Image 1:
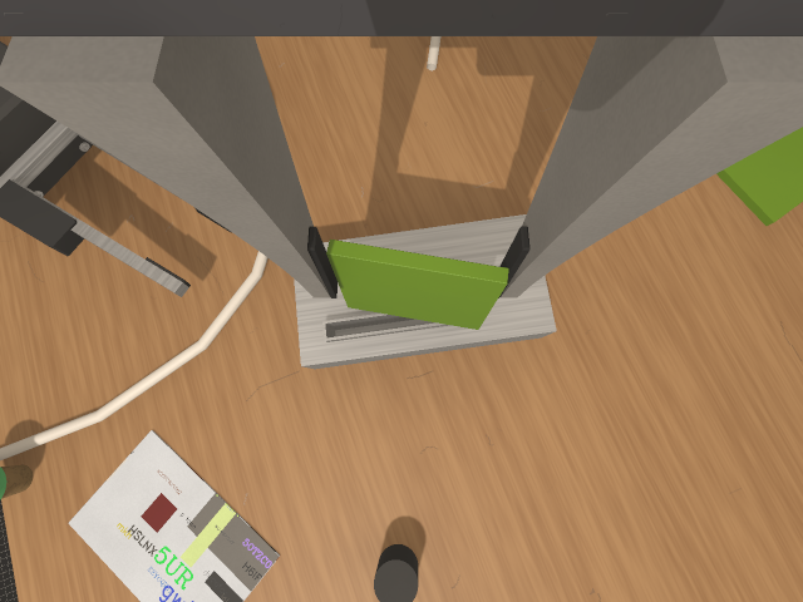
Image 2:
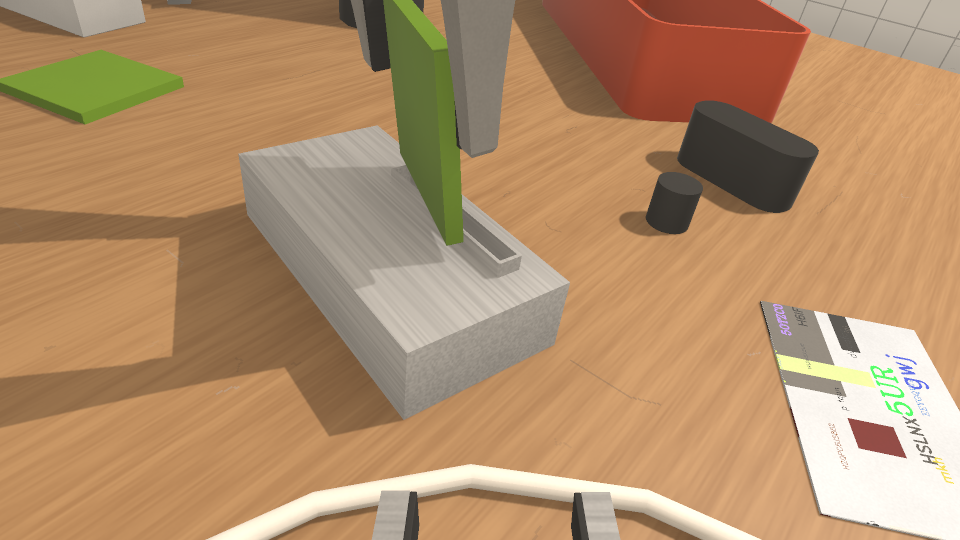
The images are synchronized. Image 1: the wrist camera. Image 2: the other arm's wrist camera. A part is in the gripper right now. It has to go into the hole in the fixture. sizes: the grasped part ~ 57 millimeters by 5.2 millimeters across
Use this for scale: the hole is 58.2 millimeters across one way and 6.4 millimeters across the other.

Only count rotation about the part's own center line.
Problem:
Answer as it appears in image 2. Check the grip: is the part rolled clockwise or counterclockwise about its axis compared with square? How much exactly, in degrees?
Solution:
Clockwise, 10 degrees
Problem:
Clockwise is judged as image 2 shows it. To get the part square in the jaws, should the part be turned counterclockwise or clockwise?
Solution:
Counterclockwise
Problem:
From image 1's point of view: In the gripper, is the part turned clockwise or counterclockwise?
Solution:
Clockwise
